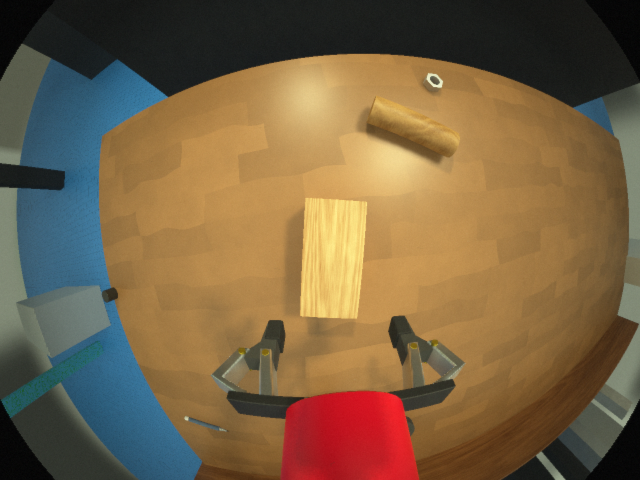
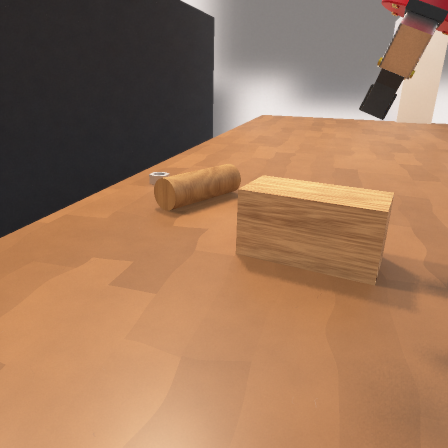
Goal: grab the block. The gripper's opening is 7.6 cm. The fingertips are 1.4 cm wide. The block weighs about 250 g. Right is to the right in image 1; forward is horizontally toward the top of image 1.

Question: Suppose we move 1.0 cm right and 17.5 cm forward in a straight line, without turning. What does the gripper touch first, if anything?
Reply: Nothing
